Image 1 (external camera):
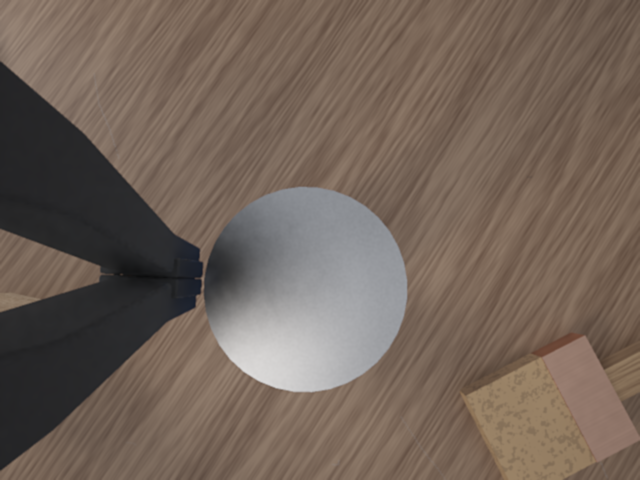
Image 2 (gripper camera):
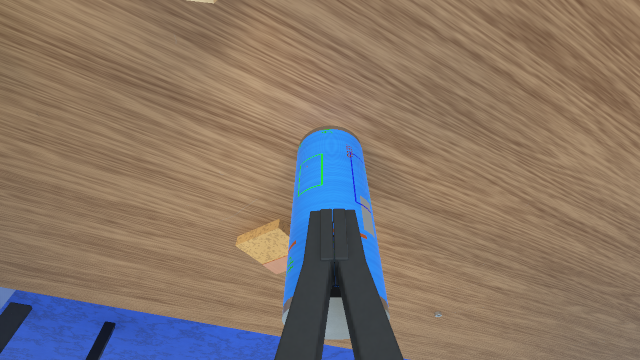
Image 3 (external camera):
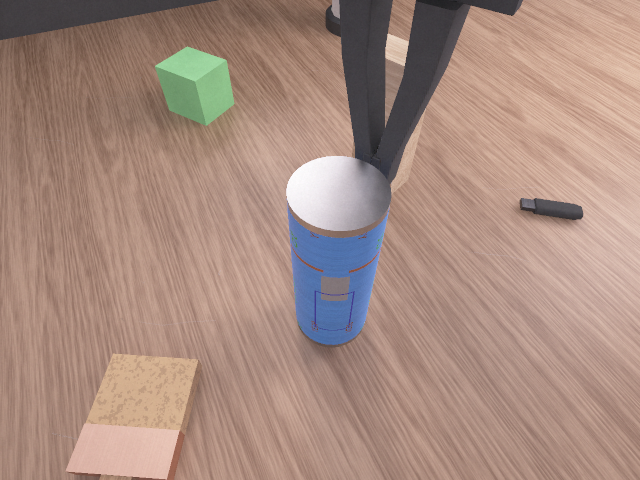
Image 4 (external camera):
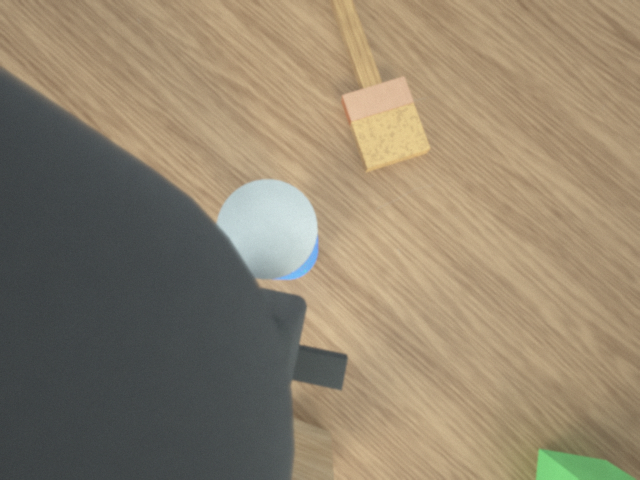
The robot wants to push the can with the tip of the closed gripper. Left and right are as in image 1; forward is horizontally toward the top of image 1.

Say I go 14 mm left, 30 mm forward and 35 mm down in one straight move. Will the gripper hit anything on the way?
No
